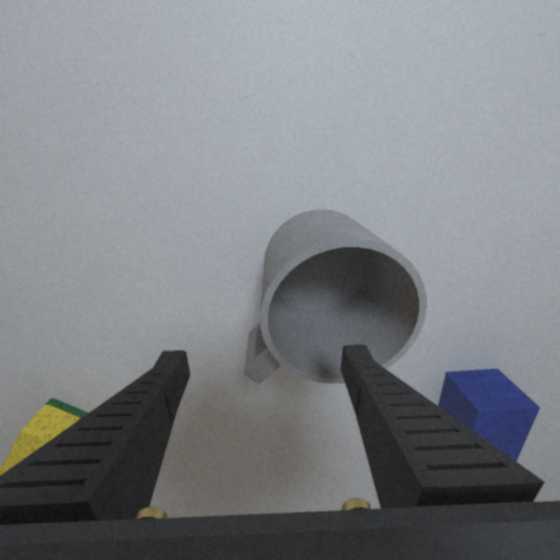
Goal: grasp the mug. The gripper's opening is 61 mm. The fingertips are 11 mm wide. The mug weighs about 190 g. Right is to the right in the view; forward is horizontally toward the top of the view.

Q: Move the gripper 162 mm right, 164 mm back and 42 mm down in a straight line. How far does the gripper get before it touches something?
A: All the way
